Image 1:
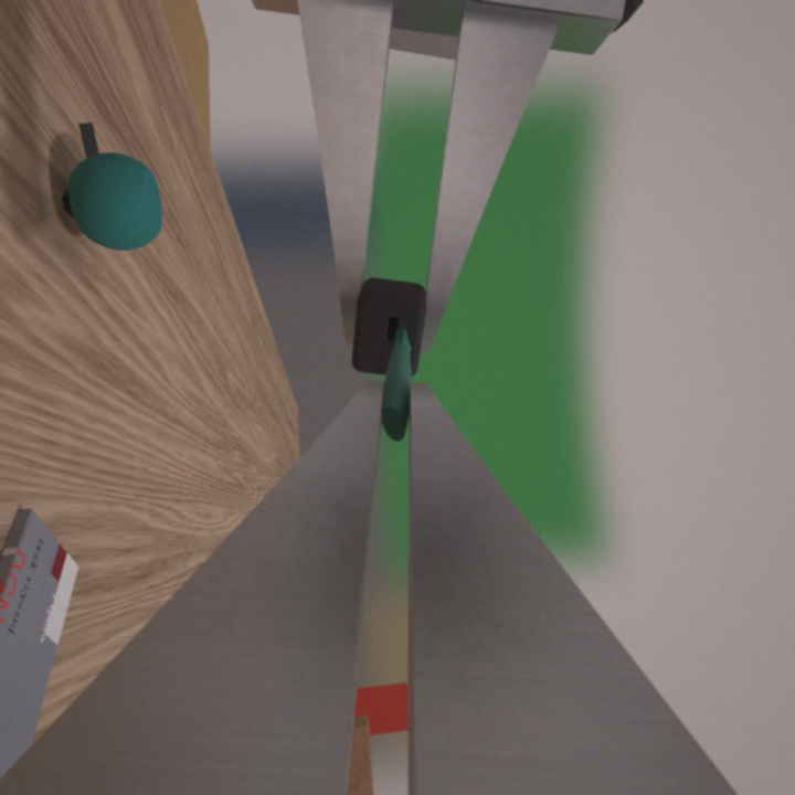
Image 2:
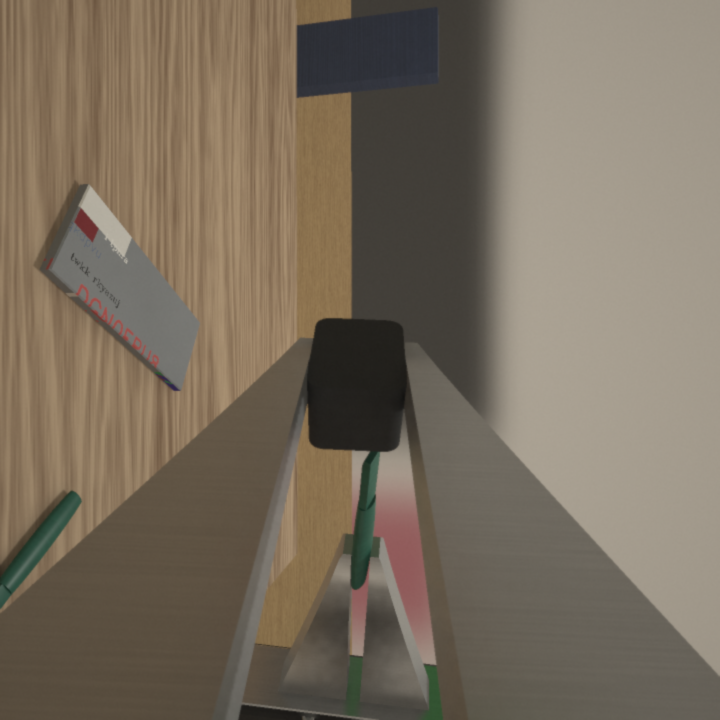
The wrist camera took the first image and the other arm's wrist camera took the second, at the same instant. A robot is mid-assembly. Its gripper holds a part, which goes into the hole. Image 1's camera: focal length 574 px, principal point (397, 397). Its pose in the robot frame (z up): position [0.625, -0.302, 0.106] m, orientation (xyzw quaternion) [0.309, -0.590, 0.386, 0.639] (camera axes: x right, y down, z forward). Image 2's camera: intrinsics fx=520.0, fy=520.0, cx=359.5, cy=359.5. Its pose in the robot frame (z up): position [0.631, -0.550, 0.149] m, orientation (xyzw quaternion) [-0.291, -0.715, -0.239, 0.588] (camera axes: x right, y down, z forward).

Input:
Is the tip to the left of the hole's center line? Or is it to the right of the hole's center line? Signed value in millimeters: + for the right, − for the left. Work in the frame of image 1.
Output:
3

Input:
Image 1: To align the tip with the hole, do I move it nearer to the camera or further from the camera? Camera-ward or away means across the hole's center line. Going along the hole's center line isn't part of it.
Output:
Further

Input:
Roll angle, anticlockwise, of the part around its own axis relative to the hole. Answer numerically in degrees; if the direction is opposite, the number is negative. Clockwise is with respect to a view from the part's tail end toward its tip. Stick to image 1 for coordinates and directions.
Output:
24

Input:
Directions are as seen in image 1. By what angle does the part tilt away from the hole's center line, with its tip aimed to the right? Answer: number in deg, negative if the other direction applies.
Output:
1

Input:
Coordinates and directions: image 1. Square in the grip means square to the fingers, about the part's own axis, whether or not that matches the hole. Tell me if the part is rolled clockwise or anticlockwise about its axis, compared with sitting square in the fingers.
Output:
Anticlockwise

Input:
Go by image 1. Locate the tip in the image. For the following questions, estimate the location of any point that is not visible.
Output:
(403, 337)

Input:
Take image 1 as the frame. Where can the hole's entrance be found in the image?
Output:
(392, 329)

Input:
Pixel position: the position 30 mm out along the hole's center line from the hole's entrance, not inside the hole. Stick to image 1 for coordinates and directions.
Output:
(388, 363)

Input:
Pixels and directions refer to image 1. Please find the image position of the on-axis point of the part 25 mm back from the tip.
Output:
(400, 368)

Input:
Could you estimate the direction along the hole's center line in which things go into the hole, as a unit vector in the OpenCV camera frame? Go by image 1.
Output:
[0.03, -0.39, 0.92]

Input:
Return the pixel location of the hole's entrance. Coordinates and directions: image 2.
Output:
(359, 423)

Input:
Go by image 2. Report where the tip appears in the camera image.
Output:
(371, 455)

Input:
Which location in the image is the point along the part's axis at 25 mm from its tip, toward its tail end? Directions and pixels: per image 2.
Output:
(365, 518)

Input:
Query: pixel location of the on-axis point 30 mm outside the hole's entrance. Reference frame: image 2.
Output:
(355, 503)

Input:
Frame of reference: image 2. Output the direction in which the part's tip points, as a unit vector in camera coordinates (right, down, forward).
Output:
[0.06, -0.80, -0.60]

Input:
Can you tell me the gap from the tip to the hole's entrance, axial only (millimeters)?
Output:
10

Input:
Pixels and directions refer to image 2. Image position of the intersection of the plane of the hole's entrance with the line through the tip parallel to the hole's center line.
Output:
(373, 426)

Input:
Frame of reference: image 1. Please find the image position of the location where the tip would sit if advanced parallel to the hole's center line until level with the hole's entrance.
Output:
(404, 327)
